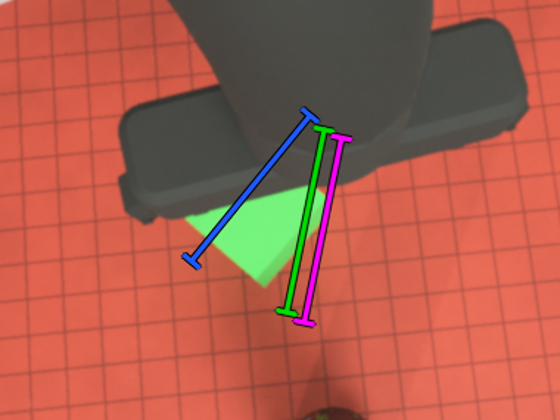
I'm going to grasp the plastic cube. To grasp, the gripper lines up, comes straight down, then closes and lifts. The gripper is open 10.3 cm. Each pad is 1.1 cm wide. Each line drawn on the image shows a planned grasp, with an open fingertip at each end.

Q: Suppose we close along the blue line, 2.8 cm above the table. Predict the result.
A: It's held firmly, and lifts cleanly.
